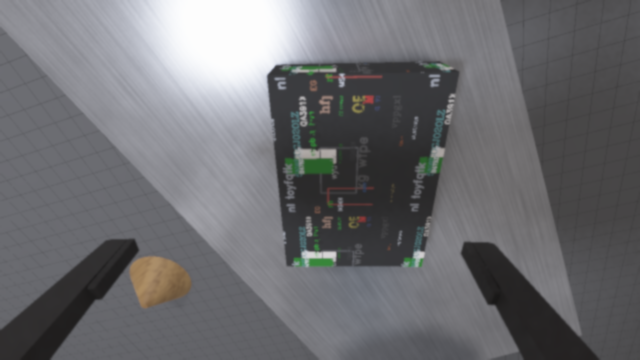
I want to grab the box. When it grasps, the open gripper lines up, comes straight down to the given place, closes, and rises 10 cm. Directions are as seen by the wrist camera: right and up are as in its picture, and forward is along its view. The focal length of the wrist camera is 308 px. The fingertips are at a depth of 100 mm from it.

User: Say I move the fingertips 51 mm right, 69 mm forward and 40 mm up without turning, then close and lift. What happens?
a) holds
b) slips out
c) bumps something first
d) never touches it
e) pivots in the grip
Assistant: c

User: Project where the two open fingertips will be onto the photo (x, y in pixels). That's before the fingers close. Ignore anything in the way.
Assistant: (303, 145) and (496, 145)

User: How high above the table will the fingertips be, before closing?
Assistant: 7 mm
